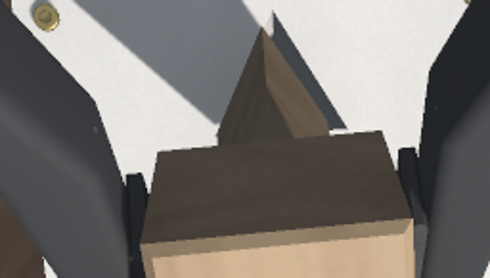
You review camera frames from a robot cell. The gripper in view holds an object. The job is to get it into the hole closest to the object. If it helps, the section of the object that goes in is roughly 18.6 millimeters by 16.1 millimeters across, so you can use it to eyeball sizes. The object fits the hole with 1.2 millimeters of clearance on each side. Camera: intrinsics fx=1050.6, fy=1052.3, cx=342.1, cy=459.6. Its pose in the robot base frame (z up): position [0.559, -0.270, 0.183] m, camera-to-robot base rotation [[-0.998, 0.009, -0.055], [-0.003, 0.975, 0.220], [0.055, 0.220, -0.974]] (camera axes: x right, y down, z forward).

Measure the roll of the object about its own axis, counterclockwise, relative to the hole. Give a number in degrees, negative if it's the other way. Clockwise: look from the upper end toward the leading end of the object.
2
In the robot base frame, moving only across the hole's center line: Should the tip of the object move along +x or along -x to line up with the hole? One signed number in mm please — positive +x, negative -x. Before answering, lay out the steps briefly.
Move right ≈ 1.6 mm, along [-1.00, 0.00, 0.00]
Move down in the image ≈ -0.4 mm, along [0.00, 1.00, 0.00]
x: 1.6 × -1.0 + -0.4 × 0.0 = -1.6 mm
Answer: -1.6
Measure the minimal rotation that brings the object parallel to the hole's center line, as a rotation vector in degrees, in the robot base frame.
[22, 2, 0]
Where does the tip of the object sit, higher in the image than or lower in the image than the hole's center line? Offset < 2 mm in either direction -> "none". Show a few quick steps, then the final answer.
Leading end at (269, 92), hole at (278, 92)
Gap along the axis ≈ 3.2 mm
Pushed straight in, it lands at (269, 95)
Its miss has a component of 2.7 px down in the image
Scale that way ≈ 6.2 px/mm
Offset = 2.7 / 6.2 = 0.4 mm
Answer: none
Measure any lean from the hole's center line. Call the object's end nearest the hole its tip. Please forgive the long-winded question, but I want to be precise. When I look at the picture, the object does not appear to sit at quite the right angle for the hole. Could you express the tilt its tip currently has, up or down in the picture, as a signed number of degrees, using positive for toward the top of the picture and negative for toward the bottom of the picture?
+22°
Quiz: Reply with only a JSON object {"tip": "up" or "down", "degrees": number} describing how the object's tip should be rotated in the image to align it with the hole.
{"tip": "down", "degrees": 22}
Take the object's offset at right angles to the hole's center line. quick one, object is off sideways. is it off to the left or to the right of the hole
to the left
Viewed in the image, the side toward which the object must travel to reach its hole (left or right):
Right
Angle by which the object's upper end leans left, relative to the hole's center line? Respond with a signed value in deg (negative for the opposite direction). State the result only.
-2
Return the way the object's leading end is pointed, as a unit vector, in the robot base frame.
[0.03, -0.38, -0.93]
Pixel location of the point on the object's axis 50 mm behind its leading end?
(278, 204)
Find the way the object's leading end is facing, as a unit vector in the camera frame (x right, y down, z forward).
[-0.08, -0.57, 0.82]
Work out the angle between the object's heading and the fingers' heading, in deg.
53 degrees
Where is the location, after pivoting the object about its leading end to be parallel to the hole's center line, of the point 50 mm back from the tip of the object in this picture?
(263, 43)
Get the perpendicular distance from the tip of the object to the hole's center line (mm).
1.6 mm
